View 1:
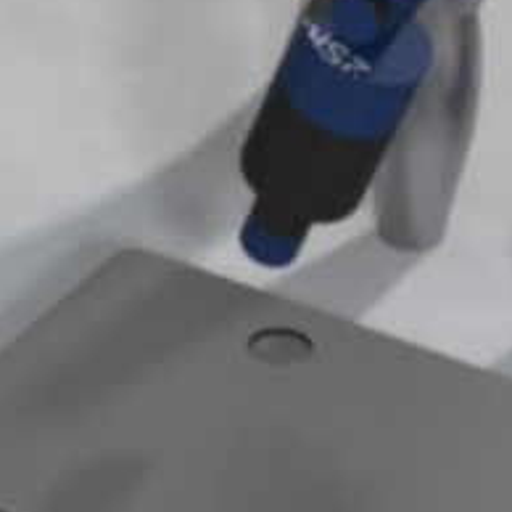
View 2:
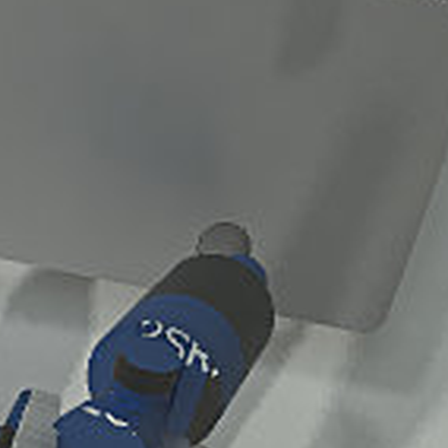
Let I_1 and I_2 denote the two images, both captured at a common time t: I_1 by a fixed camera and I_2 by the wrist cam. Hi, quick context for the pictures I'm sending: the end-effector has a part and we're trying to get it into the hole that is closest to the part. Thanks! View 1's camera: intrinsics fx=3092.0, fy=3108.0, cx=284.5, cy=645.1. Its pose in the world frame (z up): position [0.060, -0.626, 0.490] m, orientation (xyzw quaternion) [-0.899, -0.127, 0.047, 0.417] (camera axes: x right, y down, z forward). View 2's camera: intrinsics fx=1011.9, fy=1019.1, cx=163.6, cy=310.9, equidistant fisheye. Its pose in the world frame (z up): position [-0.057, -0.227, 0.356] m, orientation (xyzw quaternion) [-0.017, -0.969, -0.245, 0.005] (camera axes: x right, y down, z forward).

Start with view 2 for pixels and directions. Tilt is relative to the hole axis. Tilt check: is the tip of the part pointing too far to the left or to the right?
right

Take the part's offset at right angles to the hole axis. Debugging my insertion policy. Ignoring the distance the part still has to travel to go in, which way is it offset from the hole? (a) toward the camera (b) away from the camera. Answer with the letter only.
a

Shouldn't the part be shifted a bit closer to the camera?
No

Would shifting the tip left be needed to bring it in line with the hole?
Yes

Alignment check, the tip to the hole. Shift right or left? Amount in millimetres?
Left, 3 mm

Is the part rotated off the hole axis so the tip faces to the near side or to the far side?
Far side

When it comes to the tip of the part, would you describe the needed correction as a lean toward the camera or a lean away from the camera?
Toward
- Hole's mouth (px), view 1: x=280, y=346
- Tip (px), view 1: x=267, y=245
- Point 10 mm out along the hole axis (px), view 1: x=281, y=305
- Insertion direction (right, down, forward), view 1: [-0.02, 0.76, 0.65]
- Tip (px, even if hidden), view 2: x=241, y=279
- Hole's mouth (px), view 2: x=224, y=247
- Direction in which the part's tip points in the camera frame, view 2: [0.34, -0.36, 0.87]
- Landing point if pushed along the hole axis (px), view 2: x=232, y=231
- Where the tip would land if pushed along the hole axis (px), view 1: x=265, y=356

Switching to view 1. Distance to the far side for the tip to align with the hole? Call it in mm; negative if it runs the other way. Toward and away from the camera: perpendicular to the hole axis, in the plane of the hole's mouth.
+4

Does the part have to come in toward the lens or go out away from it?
out
